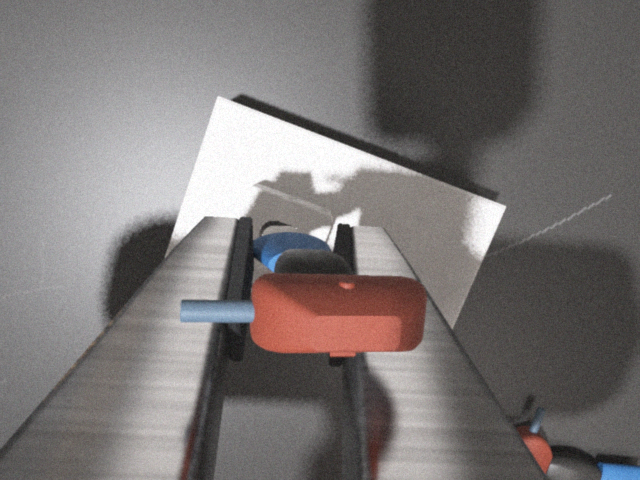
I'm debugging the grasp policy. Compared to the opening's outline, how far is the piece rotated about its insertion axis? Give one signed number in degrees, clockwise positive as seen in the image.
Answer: -16.4°
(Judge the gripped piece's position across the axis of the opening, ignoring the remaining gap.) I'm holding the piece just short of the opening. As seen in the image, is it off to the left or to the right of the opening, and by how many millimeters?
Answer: To the right, 0.7 mm
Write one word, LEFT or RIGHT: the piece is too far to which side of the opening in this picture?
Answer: RIGHT
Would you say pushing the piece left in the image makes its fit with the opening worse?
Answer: No
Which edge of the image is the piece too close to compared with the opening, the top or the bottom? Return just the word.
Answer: top
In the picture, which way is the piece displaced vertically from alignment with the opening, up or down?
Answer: Up
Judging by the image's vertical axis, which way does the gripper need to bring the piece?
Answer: Down
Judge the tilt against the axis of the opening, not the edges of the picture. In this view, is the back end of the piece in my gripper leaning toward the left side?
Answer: No
